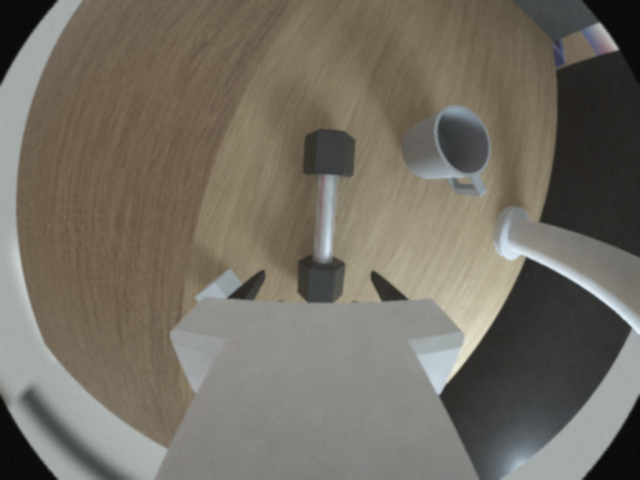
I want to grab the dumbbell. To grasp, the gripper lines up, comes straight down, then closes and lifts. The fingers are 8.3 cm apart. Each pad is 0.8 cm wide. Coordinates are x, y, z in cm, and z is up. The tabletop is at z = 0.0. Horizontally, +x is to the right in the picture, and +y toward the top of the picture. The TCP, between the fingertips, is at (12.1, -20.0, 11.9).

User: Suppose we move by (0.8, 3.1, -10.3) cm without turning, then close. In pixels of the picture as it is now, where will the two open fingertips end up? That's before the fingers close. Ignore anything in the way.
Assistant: (290, 218) and (359, 218)

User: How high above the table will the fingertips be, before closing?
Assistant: 1.7 cm

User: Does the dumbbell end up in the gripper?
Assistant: Yes.

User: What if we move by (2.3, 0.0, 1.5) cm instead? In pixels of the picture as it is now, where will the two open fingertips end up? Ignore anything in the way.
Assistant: (291, 282) and (404, 281)

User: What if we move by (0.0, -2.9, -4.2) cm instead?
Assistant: (277, 285) and (359, 286)

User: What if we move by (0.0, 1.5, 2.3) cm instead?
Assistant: (255, 265) and (379, 266)

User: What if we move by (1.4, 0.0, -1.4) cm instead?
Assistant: (285, 268) and (383, 268)

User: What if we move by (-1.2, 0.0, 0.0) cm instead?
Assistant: (250, 273) and (355, 275)

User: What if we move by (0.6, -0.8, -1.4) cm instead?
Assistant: (277, 277) and (373, 277)

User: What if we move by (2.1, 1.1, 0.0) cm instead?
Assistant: (291, 260) and (397, 260)

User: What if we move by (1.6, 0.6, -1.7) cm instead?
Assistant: (288, 260) and (384, 260)
